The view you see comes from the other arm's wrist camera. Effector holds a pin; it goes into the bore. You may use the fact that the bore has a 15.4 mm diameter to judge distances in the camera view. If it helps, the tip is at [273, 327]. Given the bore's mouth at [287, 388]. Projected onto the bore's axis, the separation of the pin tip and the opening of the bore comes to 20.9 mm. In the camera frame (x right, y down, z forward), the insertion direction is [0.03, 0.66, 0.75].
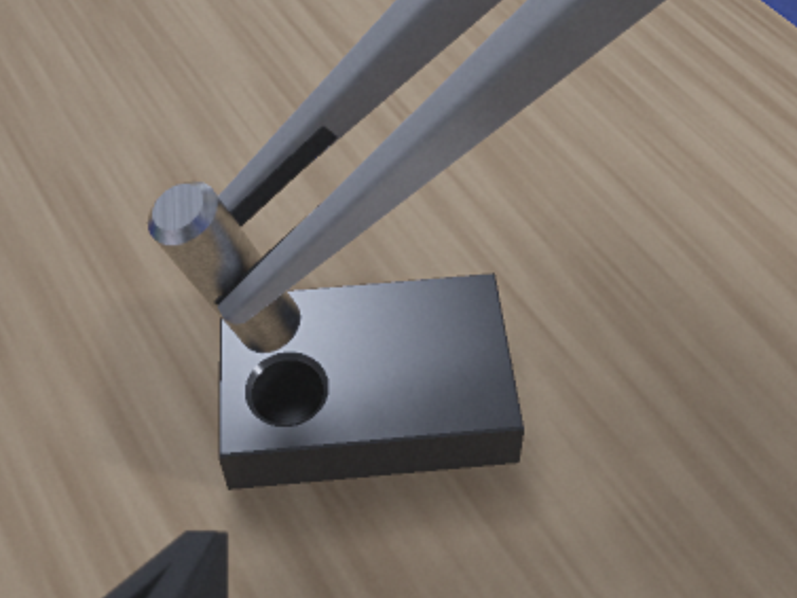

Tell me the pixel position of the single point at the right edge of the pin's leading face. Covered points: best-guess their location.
[295, 319]
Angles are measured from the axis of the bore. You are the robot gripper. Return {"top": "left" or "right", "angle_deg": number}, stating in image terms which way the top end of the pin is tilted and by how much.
{"top": "left", "angle_deg": 16}
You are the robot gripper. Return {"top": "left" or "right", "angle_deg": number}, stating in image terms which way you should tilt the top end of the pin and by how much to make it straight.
{"top": "right", "angle_deg": 16}
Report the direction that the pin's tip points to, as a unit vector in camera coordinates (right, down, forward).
[0.30, 0.58, 0.76]
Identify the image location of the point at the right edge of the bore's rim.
[322, 381]
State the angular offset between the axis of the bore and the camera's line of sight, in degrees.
30
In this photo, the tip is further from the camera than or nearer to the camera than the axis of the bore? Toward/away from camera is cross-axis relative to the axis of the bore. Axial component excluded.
Further
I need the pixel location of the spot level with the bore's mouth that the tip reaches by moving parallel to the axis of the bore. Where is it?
[282, 380]
